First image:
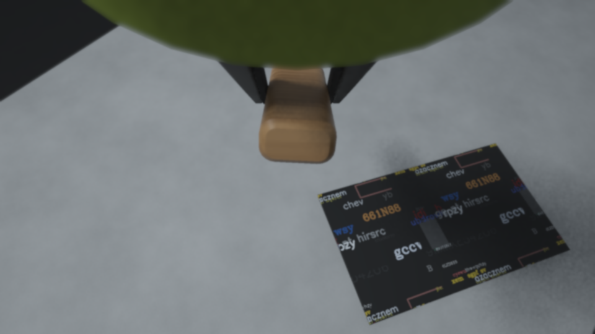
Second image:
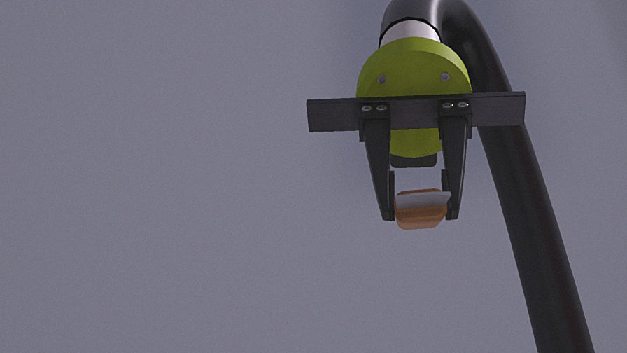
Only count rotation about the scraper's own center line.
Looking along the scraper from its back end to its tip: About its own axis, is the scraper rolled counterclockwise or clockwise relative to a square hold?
clockwise
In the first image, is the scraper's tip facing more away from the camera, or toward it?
away
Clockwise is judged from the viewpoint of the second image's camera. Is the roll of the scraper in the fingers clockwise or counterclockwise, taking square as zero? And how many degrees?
counterclockwise, 3°
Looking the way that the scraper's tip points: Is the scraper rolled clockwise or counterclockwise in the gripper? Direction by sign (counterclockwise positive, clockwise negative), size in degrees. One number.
-3
